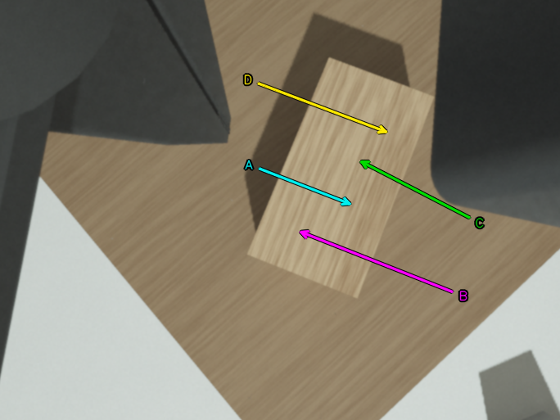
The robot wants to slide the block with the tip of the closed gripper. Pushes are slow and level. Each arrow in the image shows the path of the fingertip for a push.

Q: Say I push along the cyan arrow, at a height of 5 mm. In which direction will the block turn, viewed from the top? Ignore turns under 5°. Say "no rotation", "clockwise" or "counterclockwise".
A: counterclockwise
